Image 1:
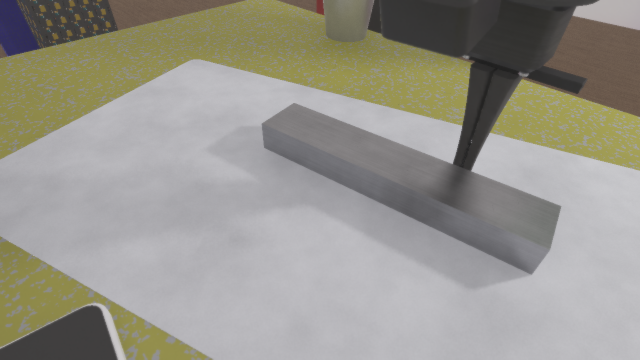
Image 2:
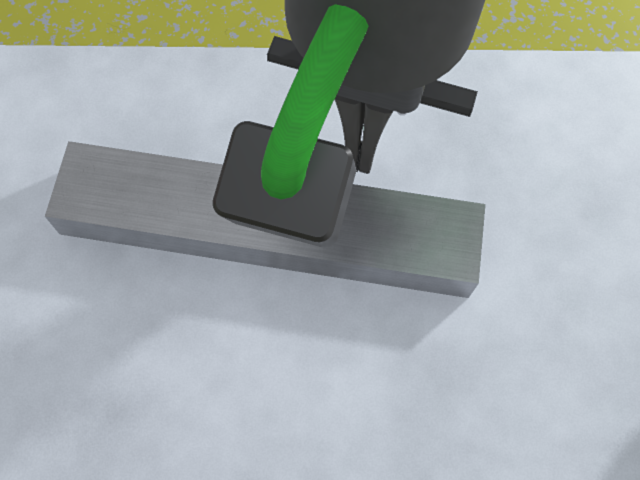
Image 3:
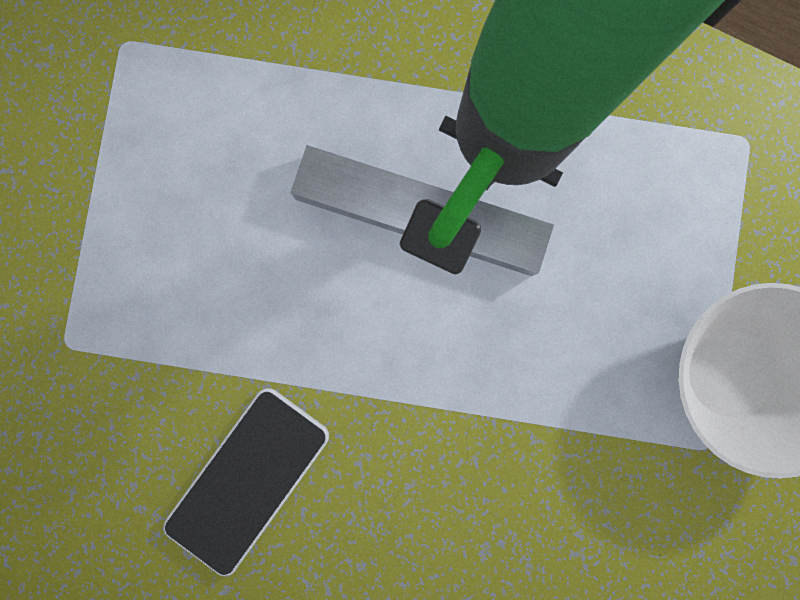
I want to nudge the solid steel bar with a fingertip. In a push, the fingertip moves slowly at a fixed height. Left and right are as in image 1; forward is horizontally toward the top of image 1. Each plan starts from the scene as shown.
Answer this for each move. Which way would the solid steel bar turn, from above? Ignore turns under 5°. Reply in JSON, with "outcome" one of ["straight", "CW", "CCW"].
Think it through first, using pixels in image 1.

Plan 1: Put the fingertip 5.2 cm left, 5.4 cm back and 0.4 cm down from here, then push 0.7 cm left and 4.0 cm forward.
Center of mass: (390, 172)
Path: (404, 226) to (386, 185)
Looking along the push, its line passes 0.4 cm left of the center of mass.
That leaves almost no lever to turn it.
Answer: {"outcome": "straight"}

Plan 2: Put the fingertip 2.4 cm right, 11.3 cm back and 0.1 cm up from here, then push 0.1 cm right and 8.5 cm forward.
Center of mass: (390, 172)
Path: (570, 307) to (508, 195)
Looking along the push, its line passes 8.2 cm right of the center of mass.
Pushing on the right turns it counterclockwise.
Answer: {"outcome": "CCW"}

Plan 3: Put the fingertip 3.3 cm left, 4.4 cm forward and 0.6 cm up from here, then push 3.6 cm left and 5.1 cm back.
Center of mass: (390, 172)
Path: (408, 130) to (372, 168)
Looking along the push, its line passes 1.2 cm right of the center of mass.
Pushing on the right turns it counterclockwise.
Answer: {"outcome": "CCW"}

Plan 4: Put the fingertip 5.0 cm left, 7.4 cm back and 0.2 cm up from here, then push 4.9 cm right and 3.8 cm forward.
Center of mass: (390, 172)
Path: (415, 246) to (476, 202)
Looking along the push, its line passes 5.6 cm right of the center of mass.
Pushing on the right turns it counterclockwise.
Answer: {"outcome": "CCW"}

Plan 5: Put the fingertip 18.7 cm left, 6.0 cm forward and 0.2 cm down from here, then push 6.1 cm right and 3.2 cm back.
Center of mass: (390, 172)
Path: (230, 125) to (298, 148)
The line of the push goes through the center of mass.
That leaves almost no lever to turn it.
Answer: {"outcome": "straight"}
